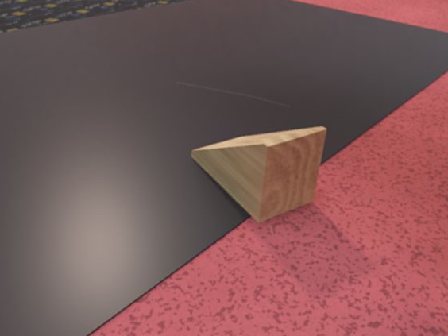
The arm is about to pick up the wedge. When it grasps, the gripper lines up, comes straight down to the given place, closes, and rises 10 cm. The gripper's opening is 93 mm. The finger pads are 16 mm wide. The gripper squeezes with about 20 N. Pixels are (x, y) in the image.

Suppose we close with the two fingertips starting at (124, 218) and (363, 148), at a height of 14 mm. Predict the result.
It's held firmly, and lifts cleanly.
